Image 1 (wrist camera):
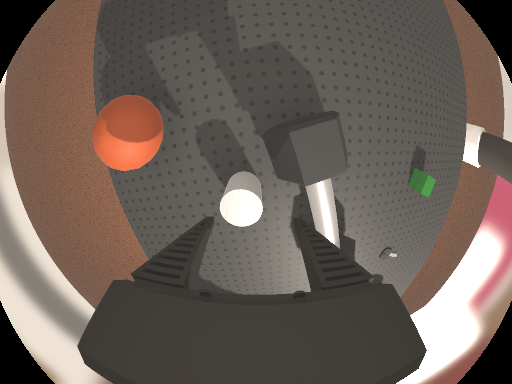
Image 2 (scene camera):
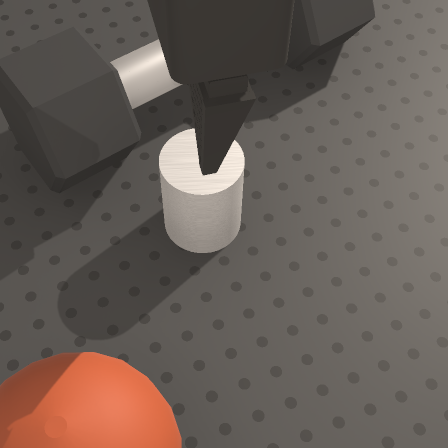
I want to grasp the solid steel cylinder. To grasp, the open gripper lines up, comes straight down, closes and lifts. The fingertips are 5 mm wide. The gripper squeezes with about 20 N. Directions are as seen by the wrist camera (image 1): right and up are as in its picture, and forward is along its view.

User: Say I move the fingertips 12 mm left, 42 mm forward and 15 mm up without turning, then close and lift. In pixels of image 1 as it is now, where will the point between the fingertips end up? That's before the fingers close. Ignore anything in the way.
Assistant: (241, 197)

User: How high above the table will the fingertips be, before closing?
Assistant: 20 mm

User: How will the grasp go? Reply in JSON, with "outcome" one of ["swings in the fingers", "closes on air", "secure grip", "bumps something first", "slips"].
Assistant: {"outcome": "secure grip"}

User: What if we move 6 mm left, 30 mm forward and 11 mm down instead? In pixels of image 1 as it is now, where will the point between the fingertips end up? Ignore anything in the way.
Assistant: (247, 227)

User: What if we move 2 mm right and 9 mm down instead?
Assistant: (257, 233)
